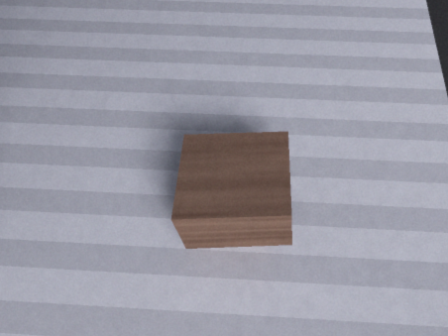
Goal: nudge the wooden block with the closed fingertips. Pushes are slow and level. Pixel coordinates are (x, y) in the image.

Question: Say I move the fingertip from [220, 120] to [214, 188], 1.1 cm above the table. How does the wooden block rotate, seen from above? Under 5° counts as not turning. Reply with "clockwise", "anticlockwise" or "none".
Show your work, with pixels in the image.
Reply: In the image, it goes mostly down.
The center of mass is at [237, 189].
The push's line passes left of the center of mass.
Pushing down, left of the center of mass, turns it counterclockwise.
Answer: anticlockwise
